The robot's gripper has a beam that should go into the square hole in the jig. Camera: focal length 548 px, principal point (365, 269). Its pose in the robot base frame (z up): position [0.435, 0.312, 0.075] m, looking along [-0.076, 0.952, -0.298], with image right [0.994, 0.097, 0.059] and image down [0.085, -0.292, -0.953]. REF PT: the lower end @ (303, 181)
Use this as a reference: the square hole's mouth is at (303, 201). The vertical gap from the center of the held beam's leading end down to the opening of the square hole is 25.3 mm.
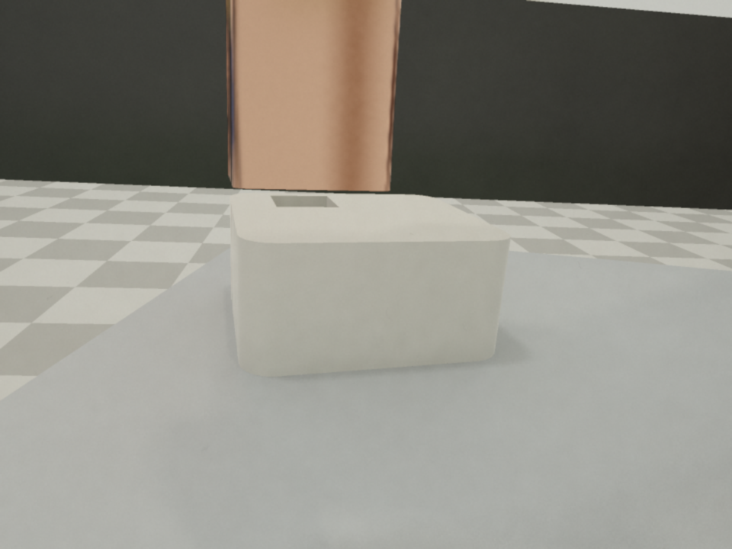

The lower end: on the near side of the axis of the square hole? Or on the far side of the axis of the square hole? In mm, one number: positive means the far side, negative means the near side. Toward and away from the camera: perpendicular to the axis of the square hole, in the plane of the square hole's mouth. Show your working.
Lower end at (303, 181), square hole at (303, 201)
Gap along the axis ≈ 25.3 mm
Pushed straight in, it lands at (299, 345)
Its miss has a component of 120.9 px to the near side
Scale that way ≈ 1.0 px/mm
Offset = 120.9 / 1.0 = 120.9 mm
Final answer: -120.9
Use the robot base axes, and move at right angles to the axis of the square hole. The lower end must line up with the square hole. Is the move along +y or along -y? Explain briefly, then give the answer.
Move right ≈ 0.1 mm, along [0.98, 0.20, 0.00]
Move to the far side ≈ 121.0 mm, along [-0.20, 0.98, 0.00]
y: 0.1 × 0.2 + 121.0 × 0.98 = 118.6 mm
Final answer: +y
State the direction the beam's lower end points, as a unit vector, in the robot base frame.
[0.02, -0.05, -1.00]
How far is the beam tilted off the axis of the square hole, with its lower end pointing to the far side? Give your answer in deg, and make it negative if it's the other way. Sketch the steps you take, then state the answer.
Lower end at (303, 181)
20 mm back along its center line: (306, 28)
If it were straight, that would be at (307, 27)
The difference has a component of 0.9 px to the far side
At about 0.89 px/mm, that's 0.9 / 0.89 = 1.0 mm
Its rear end leans asin(1.0 / 20) = 3° that way, so its lower end points to the near side
Final answer: -3
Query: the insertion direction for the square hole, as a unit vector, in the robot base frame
[0.00, 0.00, -1.00]
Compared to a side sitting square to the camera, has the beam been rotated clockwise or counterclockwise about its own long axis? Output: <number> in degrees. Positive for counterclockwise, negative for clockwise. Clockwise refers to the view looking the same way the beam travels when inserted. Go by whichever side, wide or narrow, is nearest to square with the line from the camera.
+9
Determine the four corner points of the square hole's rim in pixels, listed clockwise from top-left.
(270, 195), (327, 196), (339, 207), (276, 206)
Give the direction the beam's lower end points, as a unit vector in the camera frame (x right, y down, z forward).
[-0.05, 0.97, 0.25]
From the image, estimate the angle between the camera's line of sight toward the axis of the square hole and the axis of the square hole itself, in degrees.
79
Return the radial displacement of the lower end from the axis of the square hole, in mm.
121.0
